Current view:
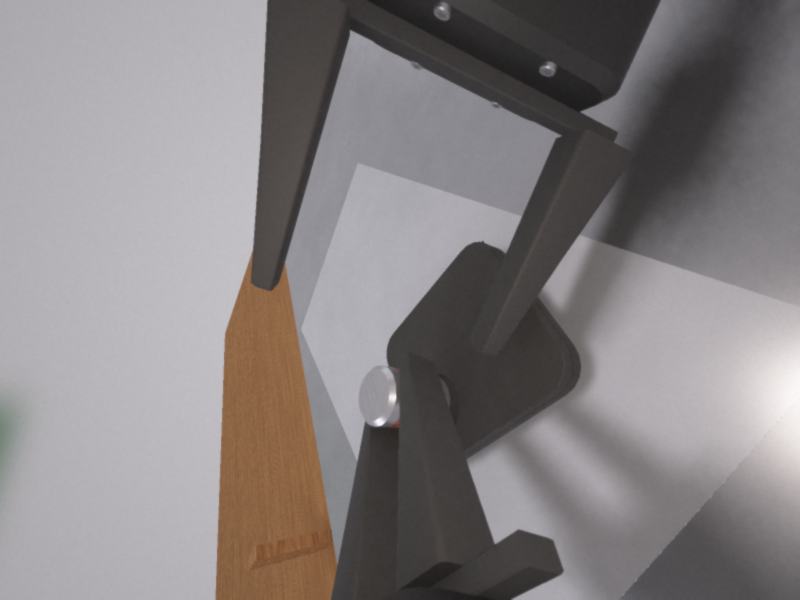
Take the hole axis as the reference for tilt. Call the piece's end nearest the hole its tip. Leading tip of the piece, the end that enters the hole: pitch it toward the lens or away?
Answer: Toward the lens

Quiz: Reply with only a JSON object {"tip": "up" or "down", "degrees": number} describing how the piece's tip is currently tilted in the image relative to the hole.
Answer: {"tip": "down", "degrees": 5}

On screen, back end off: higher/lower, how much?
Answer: Higher, 5°

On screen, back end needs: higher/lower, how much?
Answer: Lower, 5°

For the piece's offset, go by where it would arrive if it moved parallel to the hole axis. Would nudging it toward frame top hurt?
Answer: Yes

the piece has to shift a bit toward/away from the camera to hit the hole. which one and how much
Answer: away, 5.0 mm

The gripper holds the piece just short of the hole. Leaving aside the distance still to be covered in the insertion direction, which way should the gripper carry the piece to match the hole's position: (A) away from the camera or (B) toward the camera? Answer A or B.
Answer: A

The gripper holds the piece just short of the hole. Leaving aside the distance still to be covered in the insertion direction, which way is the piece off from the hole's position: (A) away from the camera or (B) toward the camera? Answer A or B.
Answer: B
